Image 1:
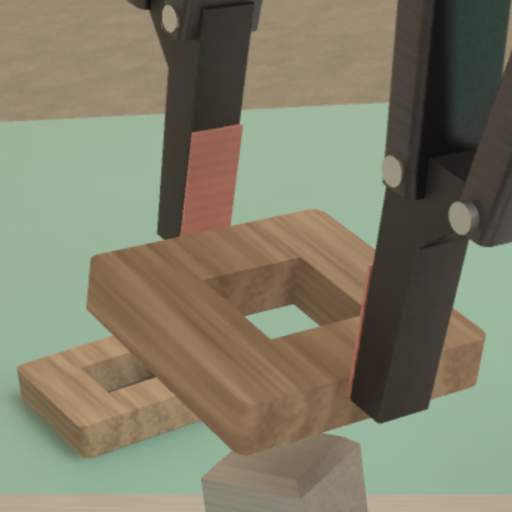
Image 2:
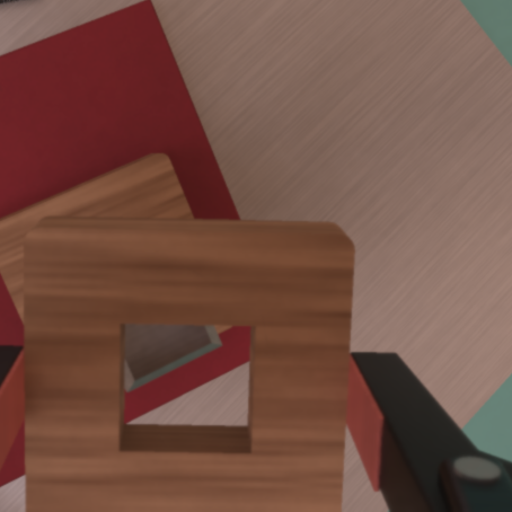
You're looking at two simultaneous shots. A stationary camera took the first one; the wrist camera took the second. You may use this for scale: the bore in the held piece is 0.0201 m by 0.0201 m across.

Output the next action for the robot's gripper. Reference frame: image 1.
Tilt the held piece's rear end 13° to the left and 8° further from the camera, pivoting on its leading end. Turn it 23° anticlockwise, as seen from its rear end. Move the held piece 2.1 mm to the left and 3.0 mm nearer to the camera. Then push it straight on.
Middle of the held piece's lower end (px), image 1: (279, 345)
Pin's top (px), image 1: (279, 450)
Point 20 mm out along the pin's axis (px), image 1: (266, 341)
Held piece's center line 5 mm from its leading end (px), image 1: (282, 319)
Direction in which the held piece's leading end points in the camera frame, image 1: [-0.13, 0.90, 0.41]
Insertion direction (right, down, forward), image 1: [0.11, 0.95, 0.31]
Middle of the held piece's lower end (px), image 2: (187, 365)
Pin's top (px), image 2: (157, 323)
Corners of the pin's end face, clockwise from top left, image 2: (100, 303), (179, 266), (211, 342), (134, 381)
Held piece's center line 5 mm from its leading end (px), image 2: (186, 378)
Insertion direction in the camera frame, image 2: [-0.25, -0.02, 0.97]
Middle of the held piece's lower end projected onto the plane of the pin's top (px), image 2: (165, 341)
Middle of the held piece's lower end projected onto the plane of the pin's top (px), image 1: (291, 440)

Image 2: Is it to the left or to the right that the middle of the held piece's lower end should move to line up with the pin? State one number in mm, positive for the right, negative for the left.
-1.4

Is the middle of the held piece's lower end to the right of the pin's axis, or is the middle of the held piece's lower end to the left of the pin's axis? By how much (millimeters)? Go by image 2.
Right, 1.4 mm
